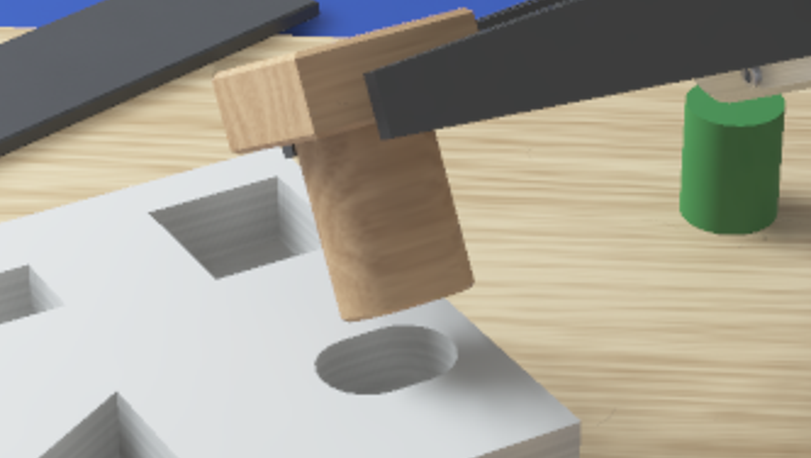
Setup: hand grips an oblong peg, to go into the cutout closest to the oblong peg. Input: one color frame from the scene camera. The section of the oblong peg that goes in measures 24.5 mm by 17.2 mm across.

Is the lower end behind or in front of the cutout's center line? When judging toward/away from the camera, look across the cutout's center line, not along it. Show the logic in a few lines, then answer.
Lower end at [409, 304], cutout at [386, 359]
Gap along the axis ≈ 9.9 mm
Pushed straight in, it lands at [409, 352]
Its miss has a component of 6.8 px away from the viewer
Scale that way ≈ 3.2 px/mm
Offset = 6.8 / 3.2 = 2.1 mm
Answer: behind

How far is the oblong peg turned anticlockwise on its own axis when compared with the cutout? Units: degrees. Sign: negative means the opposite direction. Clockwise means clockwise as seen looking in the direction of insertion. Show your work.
Across its lower end, its midline runs from [352, 321] to [465, 286]
Matched to the cutout, that would run from [351, 322] to [465, 286]
So it's rolled about 1° anticlockwise
Answer: 1

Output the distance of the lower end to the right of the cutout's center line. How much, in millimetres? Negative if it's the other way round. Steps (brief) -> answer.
Lower end at [409, 304], cutout at [386, 359]
Gap along the axis ≈ 9.9 mm
Pushed straight in, it lands at [409, 352]
Its miss has a component of 22.9 px to the right
Scale that way ≈ 5.83 px/mm
Offset = 22.9 / 5.83 = 3.9 mm
Answer: 3.9

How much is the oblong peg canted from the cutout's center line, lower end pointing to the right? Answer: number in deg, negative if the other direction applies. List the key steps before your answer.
Lower end at [409, 304]
30 mm back along its center line: [364, 134]
If it were straight, that would be at [410, 151]
The difference has a component of 46.6 px to the left
At about 5.96 px/mm, that's 46.6 / 5.96 = 7.8 mm
Its top leans asin(7.8 / 30) = 15° that way, so its lower end points to the right
Answer: 15

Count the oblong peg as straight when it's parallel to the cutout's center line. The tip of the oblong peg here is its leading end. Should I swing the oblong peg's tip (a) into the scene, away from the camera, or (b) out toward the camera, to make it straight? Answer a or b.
a

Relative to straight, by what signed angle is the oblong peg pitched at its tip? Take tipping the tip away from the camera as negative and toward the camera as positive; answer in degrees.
+28°

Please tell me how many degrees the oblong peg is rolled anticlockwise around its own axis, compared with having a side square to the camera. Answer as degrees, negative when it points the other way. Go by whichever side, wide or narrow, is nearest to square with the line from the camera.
26

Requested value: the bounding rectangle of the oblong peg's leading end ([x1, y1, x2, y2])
[347, 286, 471, 322]

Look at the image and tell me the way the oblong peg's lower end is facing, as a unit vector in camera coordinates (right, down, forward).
[0.25, 0.96, 0.07]
